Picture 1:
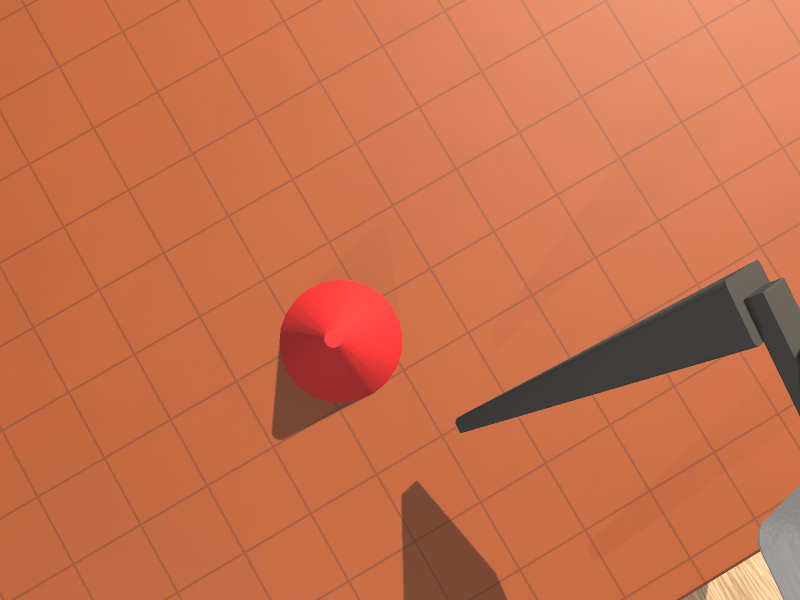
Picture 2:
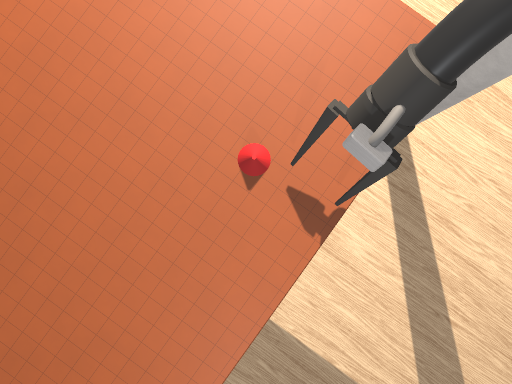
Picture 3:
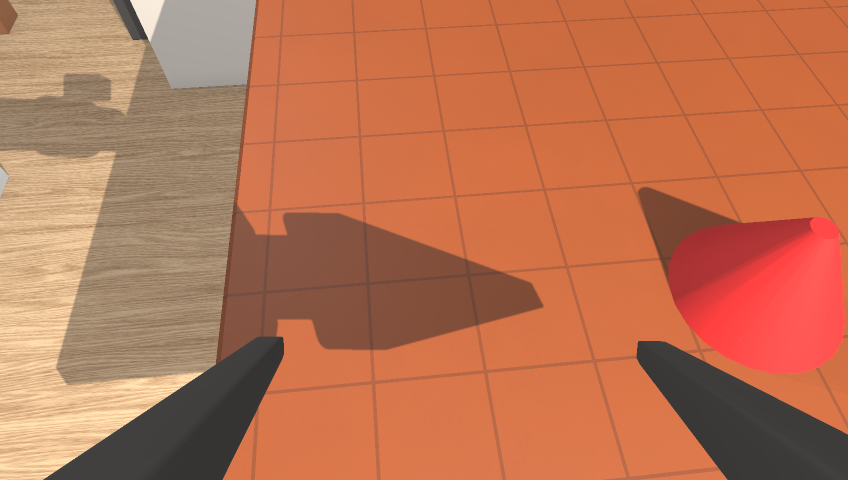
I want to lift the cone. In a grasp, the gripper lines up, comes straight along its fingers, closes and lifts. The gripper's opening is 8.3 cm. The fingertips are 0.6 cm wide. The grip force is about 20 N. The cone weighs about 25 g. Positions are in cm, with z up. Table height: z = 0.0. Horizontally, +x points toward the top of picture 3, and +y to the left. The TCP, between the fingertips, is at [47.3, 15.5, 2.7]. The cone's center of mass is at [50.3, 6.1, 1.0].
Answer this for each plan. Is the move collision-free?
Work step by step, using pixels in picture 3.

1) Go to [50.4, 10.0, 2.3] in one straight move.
Path of the gripper's tip: [460, 348] to [654, 250]
Height above the table: 2.7 cm to 2.3 cm
After 4.7 cm, a finger hits the cone at [785, 268].
Answer: No
